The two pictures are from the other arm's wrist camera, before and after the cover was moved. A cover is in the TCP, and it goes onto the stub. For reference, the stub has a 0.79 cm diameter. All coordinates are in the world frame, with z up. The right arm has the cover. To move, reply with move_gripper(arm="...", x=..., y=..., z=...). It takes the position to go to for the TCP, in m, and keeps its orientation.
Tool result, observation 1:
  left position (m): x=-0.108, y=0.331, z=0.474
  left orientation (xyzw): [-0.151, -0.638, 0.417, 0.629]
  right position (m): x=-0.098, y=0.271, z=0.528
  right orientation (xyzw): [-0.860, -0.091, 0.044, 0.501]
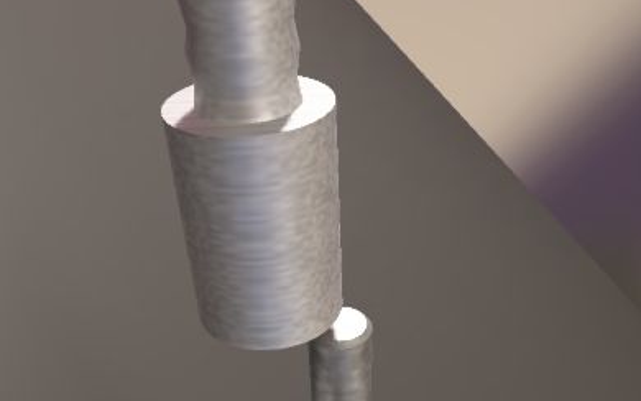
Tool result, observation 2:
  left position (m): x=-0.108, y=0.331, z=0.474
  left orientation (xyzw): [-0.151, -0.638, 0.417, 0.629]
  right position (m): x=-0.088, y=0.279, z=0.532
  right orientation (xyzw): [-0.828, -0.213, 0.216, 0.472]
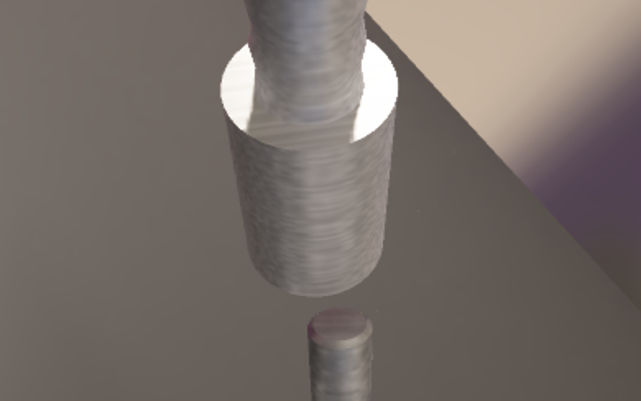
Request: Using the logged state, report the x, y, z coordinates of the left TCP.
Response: x=-0.108, y=0.331, z=0.474

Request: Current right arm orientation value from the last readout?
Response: [-0.828, -0.213, 0.216, 0.472]

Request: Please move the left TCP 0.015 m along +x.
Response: move_gripper(arm="left", x=-0.093, y=0.331, z=0.474)
